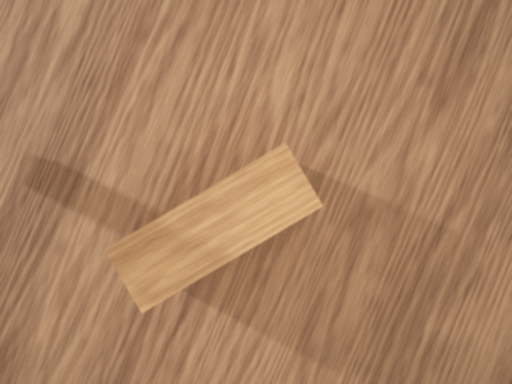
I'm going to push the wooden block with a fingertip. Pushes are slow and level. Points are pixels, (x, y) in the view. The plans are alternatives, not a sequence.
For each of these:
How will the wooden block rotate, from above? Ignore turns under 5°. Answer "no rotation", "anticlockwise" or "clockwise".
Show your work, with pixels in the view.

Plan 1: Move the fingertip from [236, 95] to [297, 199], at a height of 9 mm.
Center of mass: [219, 223]
Looking along the push, its line passes 45 mm left of the center of mass.
Pushing on the left turns it clockwise.
Answer: clockwise

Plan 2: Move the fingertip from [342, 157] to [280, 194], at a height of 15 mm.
Center of mass: [219, 223]
Looking along the push, its line passes 4 mm left of the center of mass.
That leaves almost no lever to turn it.
Answer: no rotation

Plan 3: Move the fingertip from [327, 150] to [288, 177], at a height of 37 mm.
Center of mass: [219, 223]
The line of the push goes through the center of mass.
That leaves almost no lever to turn it.
Answer: no rotation

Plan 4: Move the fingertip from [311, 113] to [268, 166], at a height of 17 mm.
Center of mass: [219, 223]
Looking along the push, its line passes 1 mm left of the center of mass.
That leaves almost no lever to turn it.
Answer: no rotation

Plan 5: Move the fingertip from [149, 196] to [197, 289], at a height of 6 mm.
Center of mass: [219, 223]
Looking along the push, its line passes 33 mm right of the center of mass.
Pushing on the right turns it counterclockwise.
Answer: anticlockwise
